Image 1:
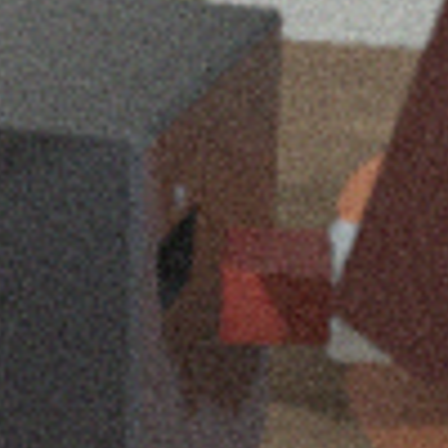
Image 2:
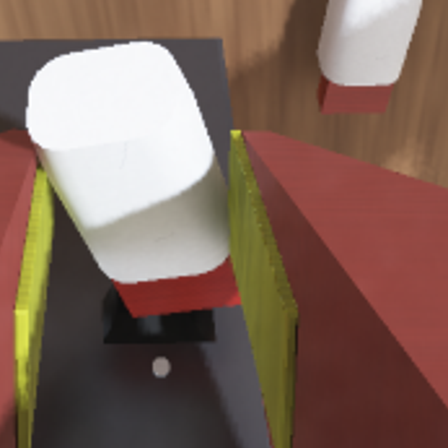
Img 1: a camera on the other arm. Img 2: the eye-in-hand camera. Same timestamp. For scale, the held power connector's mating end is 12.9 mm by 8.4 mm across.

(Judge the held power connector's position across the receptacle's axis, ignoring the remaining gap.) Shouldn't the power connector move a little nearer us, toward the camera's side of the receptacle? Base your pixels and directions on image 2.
Yes

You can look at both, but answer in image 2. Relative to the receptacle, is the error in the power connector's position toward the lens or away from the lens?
Away from the lens

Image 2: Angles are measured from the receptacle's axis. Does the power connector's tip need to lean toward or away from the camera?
It needs to lean toward the camera.

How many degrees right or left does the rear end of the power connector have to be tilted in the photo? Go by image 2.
15° right.

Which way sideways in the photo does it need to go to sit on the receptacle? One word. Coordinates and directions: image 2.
left
